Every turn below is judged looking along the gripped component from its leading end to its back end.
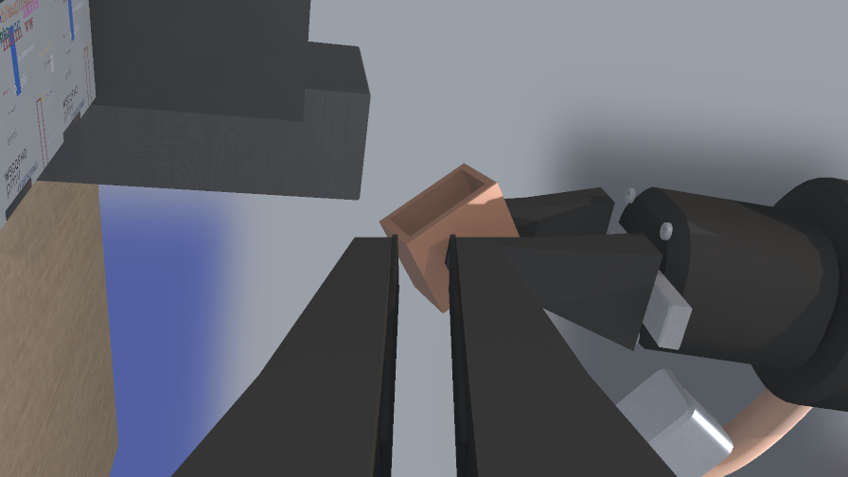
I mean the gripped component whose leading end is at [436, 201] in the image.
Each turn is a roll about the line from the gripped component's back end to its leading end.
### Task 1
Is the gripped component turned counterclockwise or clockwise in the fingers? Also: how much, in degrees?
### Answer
22° counterclockwise
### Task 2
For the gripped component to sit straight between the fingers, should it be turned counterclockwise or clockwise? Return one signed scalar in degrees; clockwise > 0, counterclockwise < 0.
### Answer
22
